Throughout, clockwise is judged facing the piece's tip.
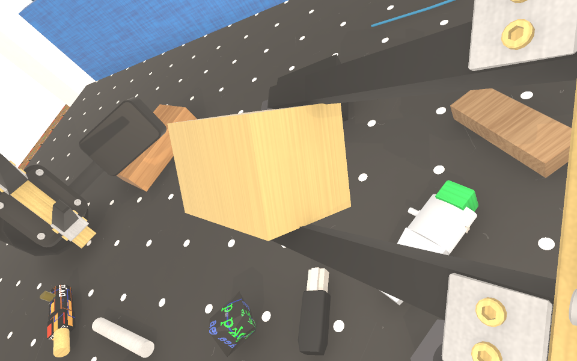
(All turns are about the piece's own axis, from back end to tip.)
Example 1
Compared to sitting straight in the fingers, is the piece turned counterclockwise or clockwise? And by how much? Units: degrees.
clockwise, 15°

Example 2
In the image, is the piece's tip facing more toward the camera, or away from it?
away
